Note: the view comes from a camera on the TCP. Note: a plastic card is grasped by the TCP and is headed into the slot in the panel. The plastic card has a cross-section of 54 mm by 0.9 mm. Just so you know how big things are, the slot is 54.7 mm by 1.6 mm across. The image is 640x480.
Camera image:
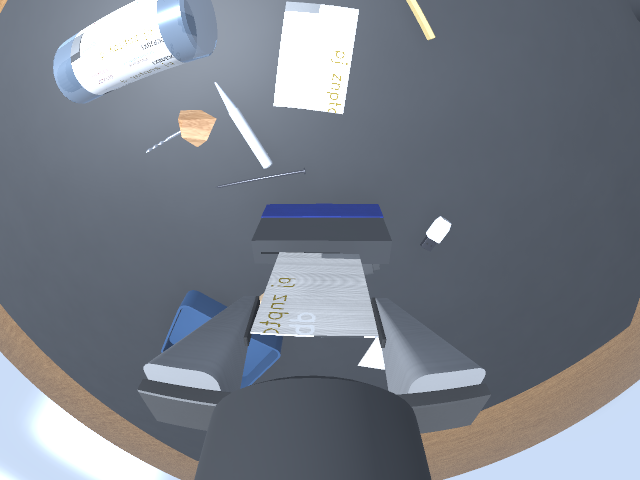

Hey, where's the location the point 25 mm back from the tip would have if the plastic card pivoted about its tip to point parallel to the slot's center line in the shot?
(318, 275)
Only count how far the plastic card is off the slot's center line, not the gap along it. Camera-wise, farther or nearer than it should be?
Nearer
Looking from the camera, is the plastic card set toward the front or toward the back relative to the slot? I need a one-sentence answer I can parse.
It is set toward the front.
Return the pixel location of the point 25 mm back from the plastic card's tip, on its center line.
(318, 270)
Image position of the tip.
(319, 253)
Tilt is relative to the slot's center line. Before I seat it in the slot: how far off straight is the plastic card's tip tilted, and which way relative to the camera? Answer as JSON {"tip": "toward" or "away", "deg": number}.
{"tip": "away", "deg": 9}
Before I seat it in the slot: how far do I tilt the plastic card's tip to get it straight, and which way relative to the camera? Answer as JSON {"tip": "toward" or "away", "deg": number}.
{"tip": "toward", "deg": 9}
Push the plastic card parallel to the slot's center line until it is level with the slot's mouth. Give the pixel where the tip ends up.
(319, 251)
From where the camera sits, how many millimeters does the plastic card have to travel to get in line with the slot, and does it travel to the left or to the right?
13.0 mm, to the left
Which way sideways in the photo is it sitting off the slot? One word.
right
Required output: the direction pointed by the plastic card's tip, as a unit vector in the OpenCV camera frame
[0.03, -0.38, 0.92]
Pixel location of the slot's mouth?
(299, 253)
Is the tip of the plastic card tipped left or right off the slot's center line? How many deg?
1 deg right
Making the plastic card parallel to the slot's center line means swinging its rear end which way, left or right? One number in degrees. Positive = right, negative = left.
1
